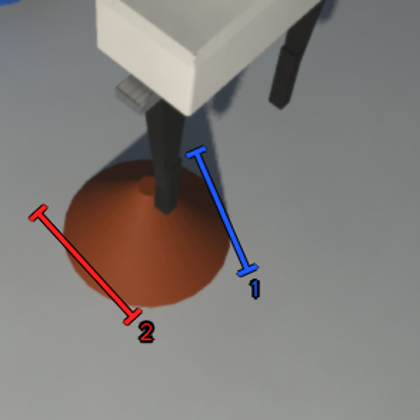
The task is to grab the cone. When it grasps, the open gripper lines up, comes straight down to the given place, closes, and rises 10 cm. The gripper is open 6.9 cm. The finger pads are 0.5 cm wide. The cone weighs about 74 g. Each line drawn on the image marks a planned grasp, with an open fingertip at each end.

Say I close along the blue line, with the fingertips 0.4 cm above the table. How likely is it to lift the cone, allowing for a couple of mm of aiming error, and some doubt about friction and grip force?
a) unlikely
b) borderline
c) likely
a
